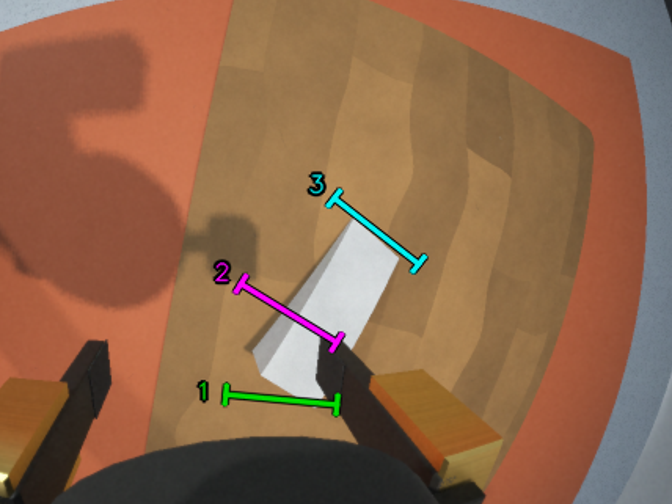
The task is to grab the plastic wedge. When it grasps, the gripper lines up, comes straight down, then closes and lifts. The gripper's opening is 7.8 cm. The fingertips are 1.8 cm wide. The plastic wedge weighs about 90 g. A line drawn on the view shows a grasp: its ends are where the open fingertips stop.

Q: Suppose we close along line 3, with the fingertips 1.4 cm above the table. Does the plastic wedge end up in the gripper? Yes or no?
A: No
